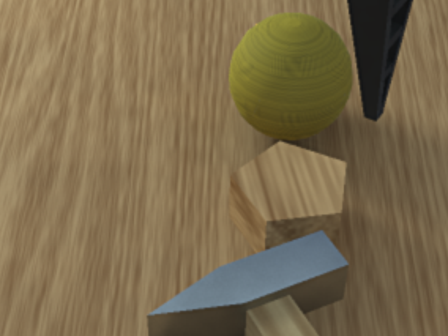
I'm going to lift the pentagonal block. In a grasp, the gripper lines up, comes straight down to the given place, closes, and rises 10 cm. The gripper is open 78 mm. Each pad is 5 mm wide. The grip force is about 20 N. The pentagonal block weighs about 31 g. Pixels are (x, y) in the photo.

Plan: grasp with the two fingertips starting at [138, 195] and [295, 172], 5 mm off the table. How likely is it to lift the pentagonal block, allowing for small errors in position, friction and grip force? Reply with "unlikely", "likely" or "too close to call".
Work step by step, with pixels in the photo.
Way in: clear.
The fingers overlap it by 22 mm from their tips.
They only catch its edge, so the first finger pushes it aside.
Answer: unlikely
